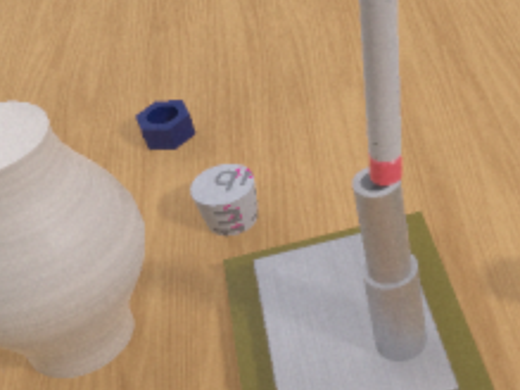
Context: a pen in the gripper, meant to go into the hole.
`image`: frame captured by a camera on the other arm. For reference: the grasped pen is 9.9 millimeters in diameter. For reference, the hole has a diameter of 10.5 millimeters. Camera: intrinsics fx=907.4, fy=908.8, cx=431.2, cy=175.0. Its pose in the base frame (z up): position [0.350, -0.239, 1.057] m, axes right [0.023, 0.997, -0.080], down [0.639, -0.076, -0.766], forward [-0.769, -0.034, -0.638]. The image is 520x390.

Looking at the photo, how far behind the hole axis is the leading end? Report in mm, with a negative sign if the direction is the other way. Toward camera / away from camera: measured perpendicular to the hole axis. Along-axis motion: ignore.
-10.5

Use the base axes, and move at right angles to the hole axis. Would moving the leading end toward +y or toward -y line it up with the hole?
-y

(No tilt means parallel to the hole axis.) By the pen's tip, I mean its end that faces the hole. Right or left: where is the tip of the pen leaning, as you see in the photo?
left

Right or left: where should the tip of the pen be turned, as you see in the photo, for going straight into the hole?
right

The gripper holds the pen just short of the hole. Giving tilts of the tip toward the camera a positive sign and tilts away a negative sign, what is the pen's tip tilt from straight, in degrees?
-4°

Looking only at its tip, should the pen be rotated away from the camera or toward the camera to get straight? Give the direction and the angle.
Toward the camera, 4°

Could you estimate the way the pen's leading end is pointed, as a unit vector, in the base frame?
[-0.05, -0.08, -1.00]

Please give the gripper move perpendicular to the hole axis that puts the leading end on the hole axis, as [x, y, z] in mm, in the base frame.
[-10.1, -4.4, 0.0]
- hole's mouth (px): [376, 180]
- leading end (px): [386, 176]
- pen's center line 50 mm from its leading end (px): [379, 40]
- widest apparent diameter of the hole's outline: 33 px
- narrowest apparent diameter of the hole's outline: 21 px
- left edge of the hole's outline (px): [360, 183]
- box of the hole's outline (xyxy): [360, 170, 392, 191]
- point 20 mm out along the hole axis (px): [368, 131]
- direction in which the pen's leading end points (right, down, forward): [0.00, 0.73, 0.68]
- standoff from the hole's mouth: 9.7 mm
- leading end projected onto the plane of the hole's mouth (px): [389, 200]
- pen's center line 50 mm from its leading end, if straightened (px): [365, 35]
